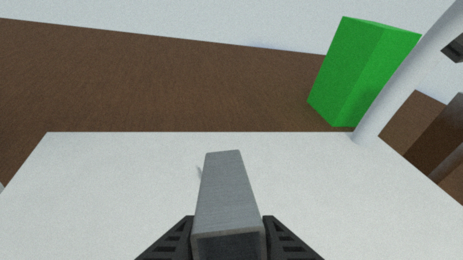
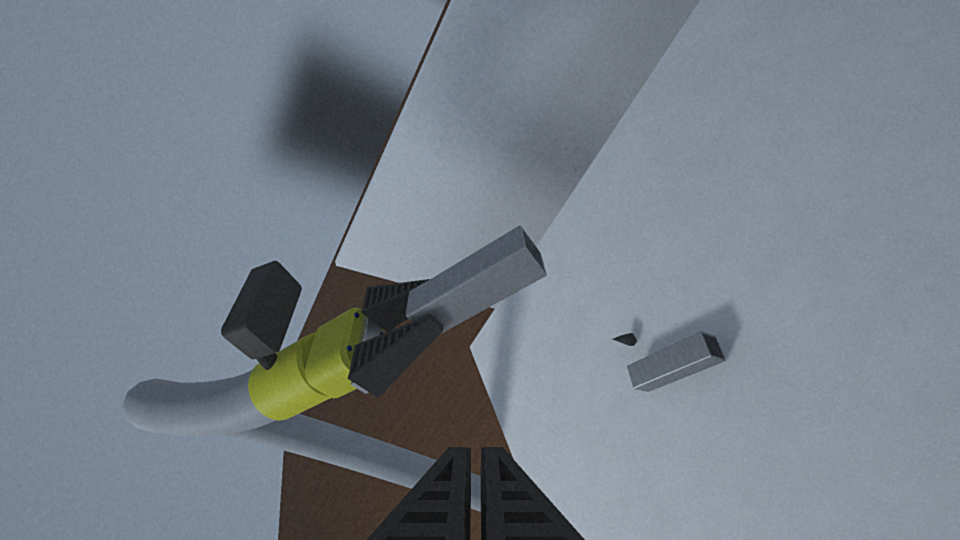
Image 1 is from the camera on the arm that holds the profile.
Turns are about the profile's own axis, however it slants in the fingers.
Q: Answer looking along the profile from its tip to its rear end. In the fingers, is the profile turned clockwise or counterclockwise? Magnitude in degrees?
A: clockwise, 6°
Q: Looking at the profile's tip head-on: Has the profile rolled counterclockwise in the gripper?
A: no
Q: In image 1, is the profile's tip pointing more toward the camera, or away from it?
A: away
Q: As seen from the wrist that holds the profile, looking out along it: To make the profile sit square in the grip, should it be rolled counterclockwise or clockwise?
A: clockwise
